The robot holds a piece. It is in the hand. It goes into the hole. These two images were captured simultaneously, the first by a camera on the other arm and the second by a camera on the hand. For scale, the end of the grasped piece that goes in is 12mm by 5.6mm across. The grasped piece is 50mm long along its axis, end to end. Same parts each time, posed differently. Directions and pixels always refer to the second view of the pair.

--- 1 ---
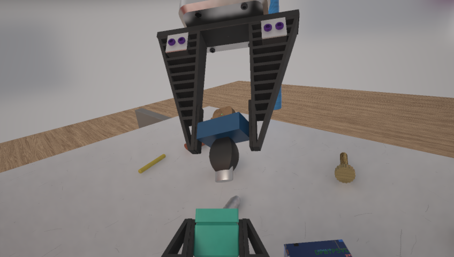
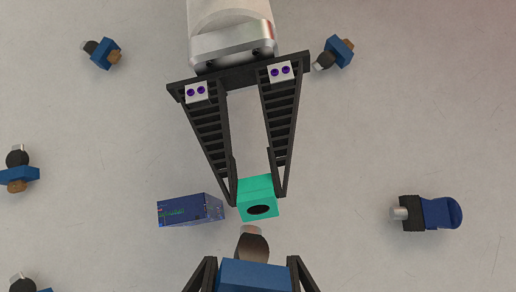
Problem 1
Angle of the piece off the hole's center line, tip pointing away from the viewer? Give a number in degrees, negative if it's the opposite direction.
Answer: 0
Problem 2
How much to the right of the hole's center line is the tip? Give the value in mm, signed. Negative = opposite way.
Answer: -4.3
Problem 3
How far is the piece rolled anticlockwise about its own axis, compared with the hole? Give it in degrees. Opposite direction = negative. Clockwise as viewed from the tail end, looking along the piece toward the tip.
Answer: -29
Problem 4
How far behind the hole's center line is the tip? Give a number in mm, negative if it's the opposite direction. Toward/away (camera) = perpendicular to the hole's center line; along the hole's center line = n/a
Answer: -2.4
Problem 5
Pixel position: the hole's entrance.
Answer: (258, 209)
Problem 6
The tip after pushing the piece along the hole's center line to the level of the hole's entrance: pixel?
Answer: (250, 207)

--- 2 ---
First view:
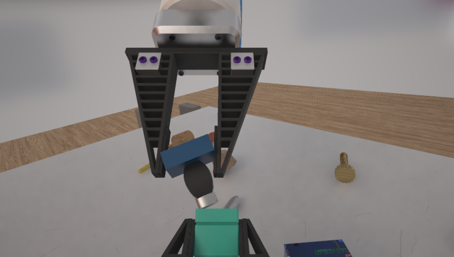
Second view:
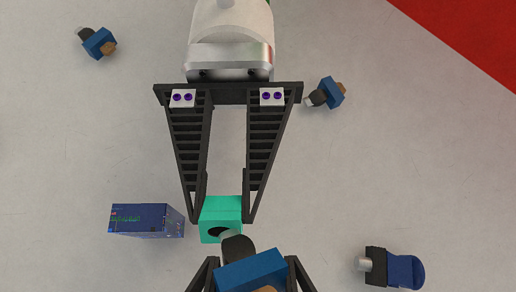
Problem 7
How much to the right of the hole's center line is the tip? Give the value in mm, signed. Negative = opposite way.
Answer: 4.5
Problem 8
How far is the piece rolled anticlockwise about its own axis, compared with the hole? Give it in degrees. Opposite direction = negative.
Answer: 0
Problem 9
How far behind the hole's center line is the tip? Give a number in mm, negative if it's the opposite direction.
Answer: -2.4
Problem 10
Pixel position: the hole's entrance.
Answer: (220, 232)
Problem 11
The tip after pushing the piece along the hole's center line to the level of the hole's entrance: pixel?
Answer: (228, 229)

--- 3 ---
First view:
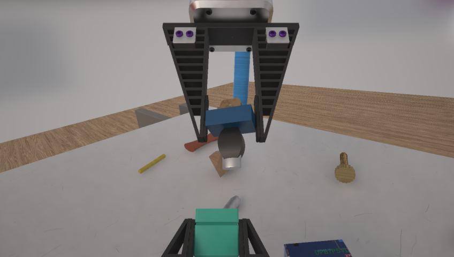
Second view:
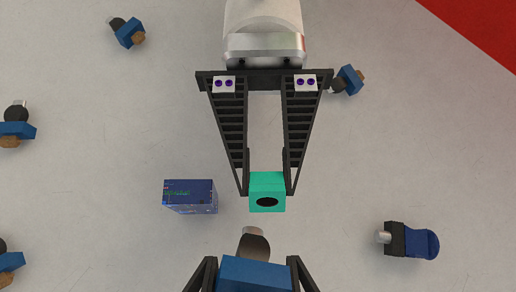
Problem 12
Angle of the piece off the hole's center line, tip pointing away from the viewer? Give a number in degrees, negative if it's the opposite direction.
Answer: 0
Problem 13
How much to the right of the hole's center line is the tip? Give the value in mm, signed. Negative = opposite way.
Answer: -8.4
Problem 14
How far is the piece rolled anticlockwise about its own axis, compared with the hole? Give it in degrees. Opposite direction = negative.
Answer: -15
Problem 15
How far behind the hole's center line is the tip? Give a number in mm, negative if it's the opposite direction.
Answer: -1.1
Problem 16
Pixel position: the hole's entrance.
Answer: (267, 202)
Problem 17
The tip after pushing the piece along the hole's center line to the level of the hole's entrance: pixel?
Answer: (253, 200)

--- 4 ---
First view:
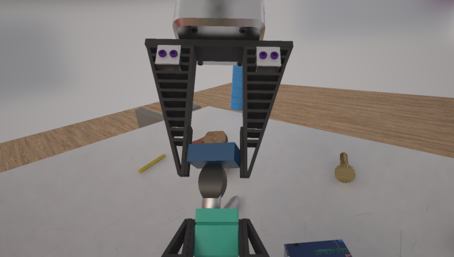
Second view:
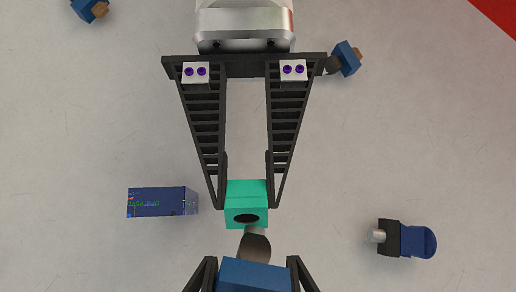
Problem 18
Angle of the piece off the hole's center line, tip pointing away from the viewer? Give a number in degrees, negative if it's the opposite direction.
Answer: 3
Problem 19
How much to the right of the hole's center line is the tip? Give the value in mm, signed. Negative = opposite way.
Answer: 4.5
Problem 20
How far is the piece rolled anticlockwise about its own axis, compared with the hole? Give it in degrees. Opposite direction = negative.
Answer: -15
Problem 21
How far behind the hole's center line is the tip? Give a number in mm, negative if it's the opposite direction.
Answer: 5.8
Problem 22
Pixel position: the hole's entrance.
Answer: (246, 218)
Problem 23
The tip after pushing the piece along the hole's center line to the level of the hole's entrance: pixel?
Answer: (254, 225)
